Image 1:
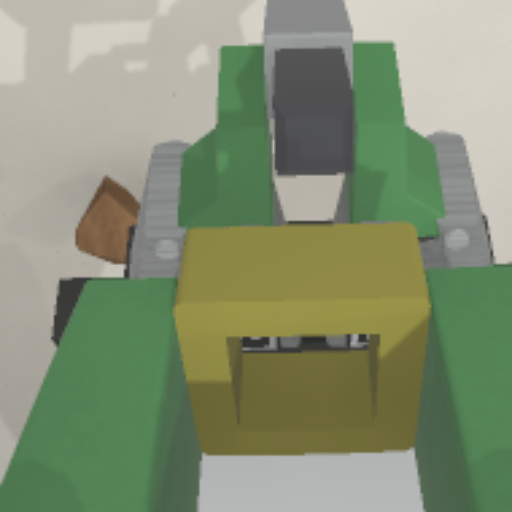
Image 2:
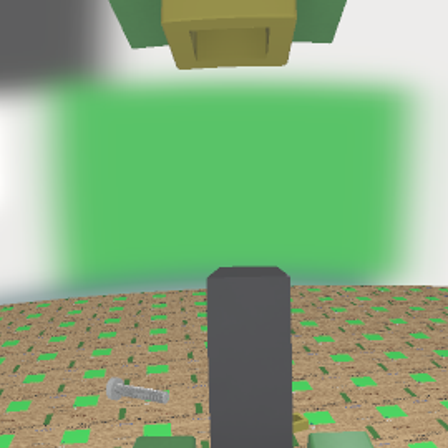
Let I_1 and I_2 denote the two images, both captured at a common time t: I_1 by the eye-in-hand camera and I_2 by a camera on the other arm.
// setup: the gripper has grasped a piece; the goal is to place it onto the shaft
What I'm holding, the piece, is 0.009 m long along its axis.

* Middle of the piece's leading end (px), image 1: (303, 307)
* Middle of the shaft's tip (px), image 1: (314, 143)
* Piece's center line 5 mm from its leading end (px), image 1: (304, 348)
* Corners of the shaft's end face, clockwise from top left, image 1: (285, 118), (342, 116), (343, 168), (287, 170)
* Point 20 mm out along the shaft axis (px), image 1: (321, 218)
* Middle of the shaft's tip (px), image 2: (248, 270)
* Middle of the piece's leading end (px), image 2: (230, 44)
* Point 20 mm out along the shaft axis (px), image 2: (246, 136)
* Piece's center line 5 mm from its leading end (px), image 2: (230, 18)
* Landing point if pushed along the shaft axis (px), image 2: (231, 271)
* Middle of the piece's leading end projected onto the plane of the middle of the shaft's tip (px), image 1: (297, 142)
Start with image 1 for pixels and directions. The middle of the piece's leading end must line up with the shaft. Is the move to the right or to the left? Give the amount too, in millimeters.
Right, 2.2 mm
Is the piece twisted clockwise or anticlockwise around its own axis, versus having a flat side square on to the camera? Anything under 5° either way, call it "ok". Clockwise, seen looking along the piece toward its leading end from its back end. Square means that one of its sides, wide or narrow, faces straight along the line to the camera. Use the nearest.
ok
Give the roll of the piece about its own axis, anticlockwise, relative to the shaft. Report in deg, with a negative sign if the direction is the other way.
0
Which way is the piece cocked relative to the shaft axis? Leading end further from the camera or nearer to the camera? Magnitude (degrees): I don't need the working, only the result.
Nearer, 9°
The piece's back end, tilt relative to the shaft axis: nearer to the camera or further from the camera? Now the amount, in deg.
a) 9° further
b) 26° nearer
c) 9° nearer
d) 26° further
a
